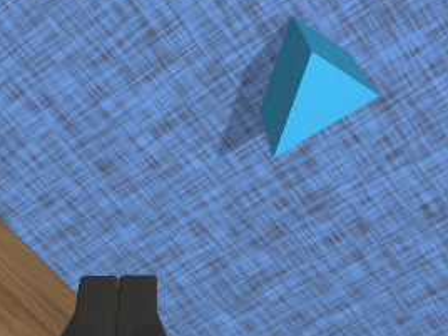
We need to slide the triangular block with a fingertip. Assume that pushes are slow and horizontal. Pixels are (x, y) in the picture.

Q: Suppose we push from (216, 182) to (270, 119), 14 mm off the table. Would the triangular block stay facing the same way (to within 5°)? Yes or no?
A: Yes
